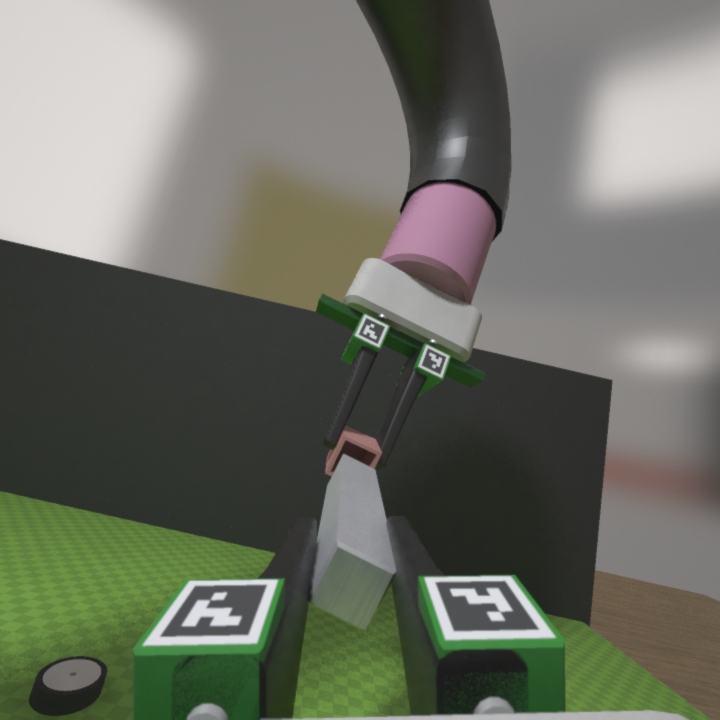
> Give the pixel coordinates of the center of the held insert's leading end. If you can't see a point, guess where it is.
(351, 476)
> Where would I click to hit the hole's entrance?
(353, 463)
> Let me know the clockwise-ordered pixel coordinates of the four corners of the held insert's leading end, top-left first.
(344, 455), (372, 469), (358, 498), (330, 484)
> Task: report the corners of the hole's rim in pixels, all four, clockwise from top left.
(345, 439), (376, 454), (361, 486), (330, 471)
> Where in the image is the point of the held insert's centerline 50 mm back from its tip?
(351, 518)
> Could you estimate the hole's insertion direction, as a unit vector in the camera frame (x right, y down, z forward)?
[-0.06, -0.01, 1.00]
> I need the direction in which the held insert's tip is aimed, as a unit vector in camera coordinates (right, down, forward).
[-0.02, 0.00, 1.00]
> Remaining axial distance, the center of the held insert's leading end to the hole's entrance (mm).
9.5 mm
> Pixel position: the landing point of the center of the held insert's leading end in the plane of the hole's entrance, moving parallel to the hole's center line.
(350, 471)
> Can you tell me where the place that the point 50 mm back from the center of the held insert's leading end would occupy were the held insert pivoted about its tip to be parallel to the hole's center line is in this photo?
(356, 520)
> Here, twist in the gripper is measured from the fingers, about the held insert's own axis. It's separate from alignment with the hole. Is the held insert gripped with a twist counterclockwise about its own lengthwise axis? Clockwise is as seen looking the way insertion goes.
No
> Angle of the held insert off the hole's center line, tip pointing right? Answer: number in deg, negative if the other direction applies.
1.9
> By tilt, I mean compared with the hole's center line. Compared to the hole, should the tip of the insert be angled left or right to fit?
Left.
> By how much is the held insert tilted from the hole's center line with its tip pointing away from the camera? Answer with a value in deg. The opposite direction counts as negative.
1.2
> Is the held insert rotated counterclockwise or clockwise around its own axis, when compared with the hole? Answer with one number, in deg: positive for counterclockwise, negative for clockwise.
-1.2
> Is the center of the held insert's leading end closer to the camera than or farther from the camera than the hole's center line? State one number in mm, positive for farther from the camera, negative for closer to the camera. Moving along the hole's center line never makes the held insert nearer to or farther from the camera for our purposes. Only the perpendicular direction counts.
3.8
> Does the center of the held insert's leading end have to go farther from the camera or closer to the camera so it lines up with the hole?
Closer
